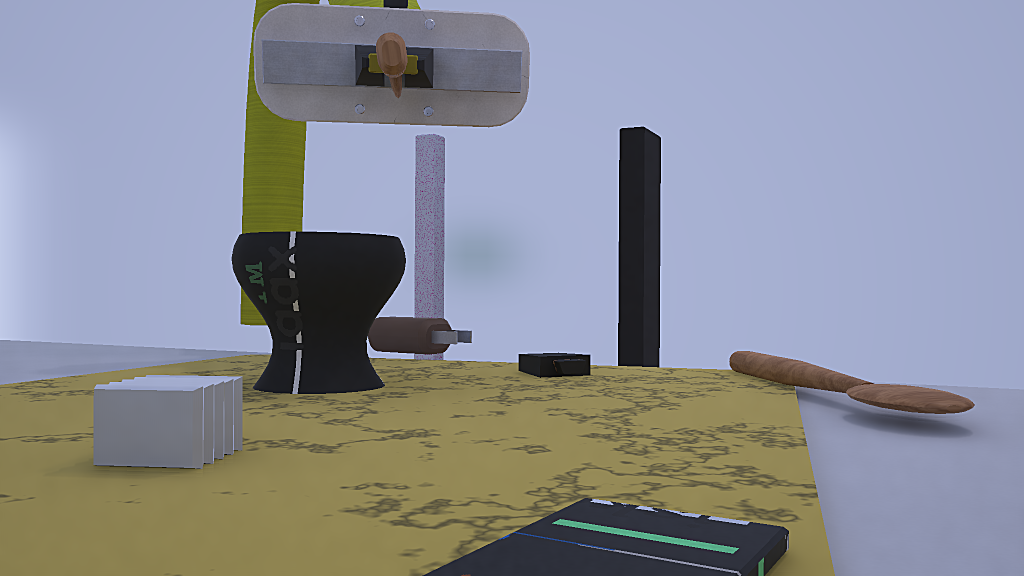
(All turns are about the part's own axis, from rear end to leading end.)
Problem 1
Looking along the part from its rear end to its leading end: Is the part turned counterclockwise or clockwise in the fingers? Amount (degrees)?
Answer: Clockwise, 8 deg
